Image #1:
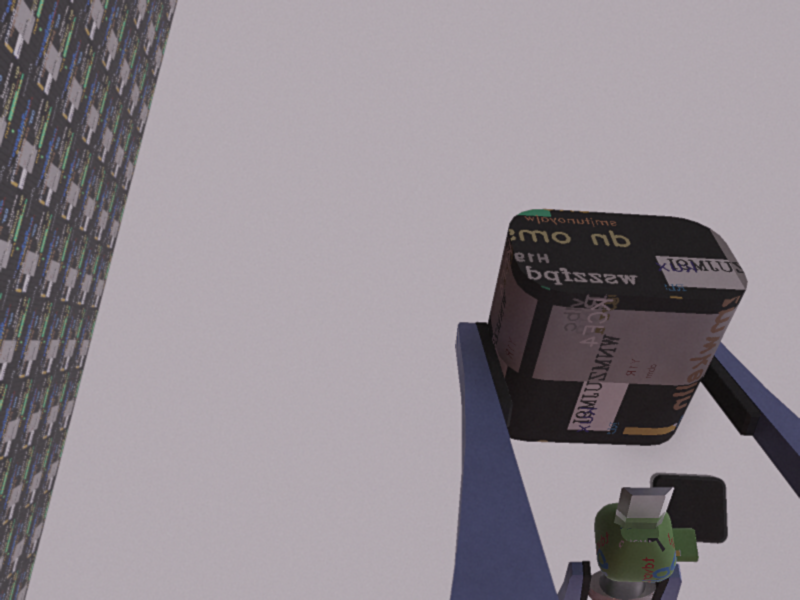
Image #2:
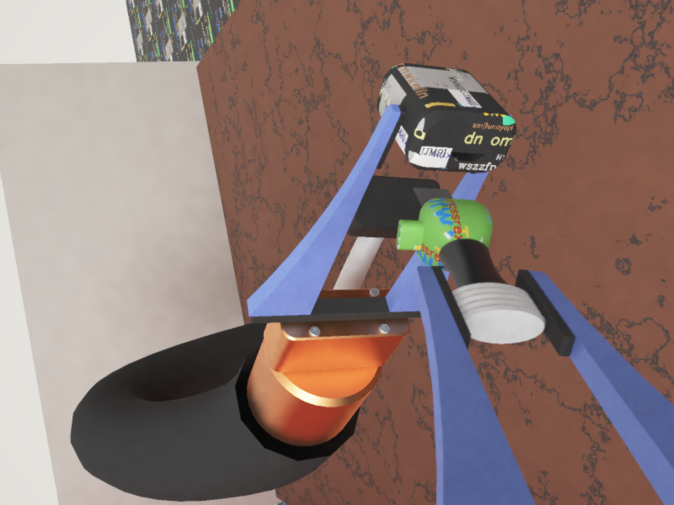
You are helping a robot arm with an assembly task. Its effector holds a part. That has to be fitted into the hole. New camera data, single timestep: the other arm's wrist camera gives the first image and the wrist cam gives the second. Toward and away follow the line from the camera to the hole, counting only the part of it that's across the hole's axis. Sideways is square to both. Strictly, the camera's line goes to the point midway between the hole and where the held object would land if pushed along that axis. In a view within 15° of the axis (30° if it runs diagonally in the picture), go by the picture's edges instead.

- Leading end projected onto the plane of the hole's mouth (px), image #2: (406, 154)

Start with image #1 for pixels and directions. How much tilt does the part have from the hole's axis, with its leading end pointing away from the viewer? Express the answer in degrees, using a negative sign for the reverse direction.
-17

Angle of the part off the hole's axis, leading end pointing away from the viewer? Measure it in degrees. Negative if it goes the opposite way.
-17
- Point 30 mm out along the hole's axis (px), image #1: (533, 518)

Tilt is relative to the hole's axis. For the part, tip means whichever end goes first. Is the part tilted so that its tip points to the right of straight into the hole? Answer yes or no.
no

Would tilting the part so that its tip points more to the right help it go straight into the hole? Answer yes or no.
yes
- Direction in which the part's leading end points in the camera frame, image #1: [-0.15, -0.60, -0.79]
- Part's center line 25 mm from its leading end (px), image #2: (449, 228)
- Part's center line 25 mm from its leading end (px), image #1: (635, 536)
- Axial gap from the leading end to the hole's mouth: 19.6 mm

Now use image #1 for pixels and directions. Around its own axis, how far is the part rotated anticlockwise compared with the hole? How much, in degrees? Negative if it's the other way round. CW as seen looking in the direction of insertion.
6
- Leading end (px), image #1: (648, 491)
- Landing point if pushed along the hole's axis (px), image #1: (681, 425)
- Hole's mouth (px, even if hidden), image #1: (567, 420)

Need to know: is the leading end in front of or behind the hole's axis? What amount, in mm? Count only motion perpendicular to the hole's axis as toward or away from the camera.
10.3 mm behind
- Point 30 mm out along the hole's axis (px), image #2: (509, 214)
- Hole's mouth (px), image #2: (466, 157)
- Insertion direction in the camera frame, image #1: [0.09, -0.76, -0.64]
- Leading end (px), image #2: (429, 191)

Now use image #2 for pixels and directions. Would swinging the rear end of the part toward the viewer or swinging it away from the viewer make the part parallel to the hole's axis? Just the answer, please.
Away

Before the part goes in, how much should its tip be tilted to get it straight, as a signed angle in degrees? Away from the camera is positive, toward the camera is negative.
-18°

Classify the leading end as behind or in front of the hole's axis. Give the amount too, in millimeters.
15.0 mm in front

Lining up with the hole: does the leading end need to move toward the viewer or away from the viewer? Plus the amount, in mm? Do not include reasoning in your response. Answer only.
15.0 mm away
